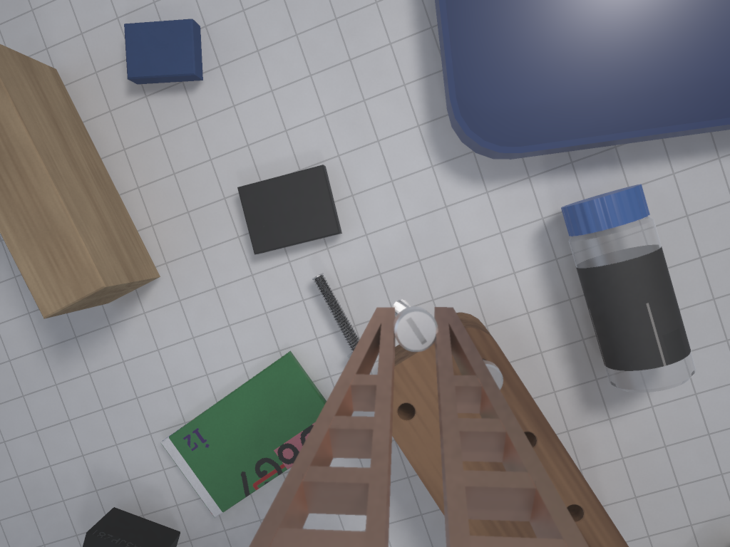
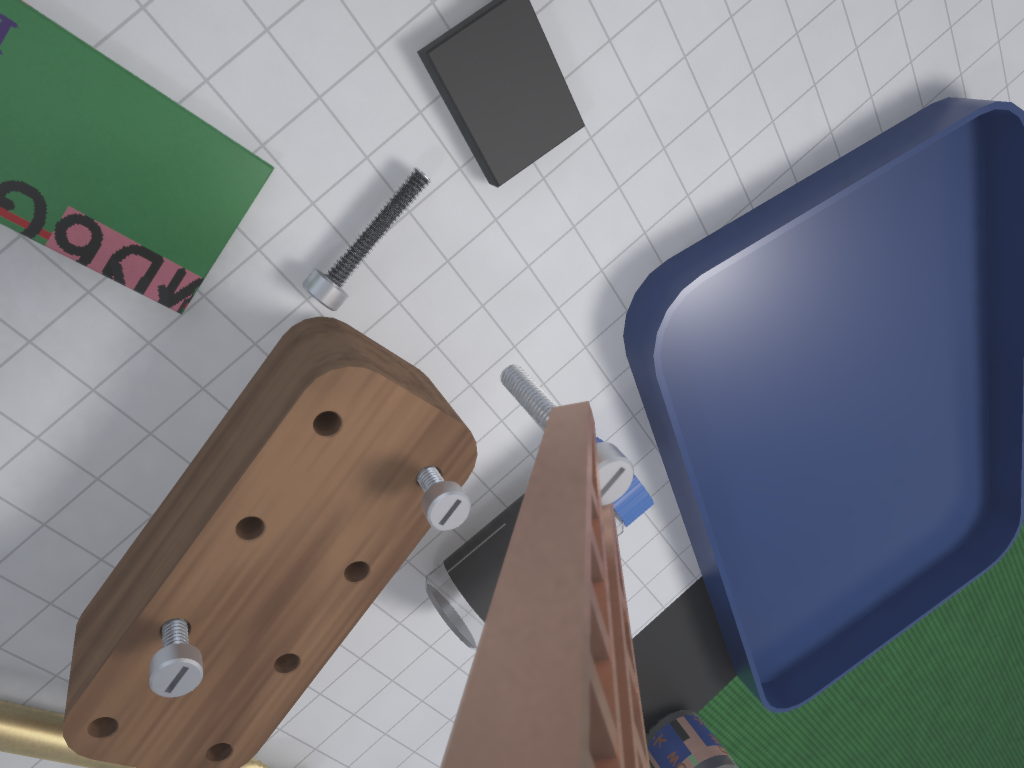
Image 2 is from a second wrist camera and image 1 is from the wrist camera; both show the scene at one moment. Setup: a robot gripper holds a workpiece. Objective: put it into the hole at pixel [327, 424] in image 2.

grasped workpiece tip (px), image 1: (401, 308)
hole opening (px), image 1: (406, 412)
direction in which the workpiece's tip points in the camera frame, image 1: [-0.01, -0.07, 1.00]
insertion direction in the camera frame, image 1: [0.10, -0.08, 0.99]
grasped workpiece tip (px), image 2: (511, 375)
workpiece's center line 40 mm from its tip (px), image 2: (601, 474)
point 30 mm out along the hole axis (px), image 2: (355, 488)
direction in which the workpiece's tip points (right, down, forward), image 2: [-0.42, -0.48, 0.77]
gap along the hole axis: 17.6 mm
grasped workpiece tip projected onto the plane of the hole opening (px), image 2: (483, 348)
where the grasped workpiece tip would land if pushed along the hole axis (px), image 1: (402, 301)

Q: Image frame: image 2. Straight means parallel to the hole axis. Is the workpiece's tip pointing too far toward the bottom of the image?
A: No

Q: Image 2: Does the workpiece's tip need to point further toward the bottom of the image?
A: Yes

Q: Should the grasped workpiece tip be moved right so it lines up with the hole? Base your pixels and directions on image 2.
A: no

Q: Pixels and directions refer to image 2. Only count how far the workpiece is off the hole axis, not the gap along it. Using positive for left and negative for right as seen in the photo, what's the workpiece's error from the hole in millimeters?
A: -40.5 mm

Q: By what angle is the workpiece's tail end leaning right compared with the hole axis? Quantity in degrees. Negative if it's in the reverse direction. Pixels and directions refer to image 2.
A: +2

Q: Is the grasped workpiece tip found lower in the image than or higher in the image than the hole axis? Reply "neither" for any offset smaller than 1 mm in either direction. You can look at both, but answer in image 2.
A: higher

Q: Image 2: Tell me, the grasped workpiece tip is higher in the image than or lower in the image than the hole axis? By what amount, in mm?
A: higher, 13.3 mm

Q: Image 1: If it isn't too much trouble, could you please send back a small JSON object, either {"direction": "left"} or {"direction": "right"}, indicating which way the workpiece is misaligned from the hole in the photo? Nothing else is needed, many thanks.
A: {"direction": "left"}

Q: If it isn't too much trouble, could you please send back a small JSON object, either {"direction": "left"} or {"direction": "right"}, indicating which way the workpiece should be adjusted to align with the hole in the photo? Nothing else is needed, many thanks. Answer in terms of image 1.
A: {"direction": "right"}
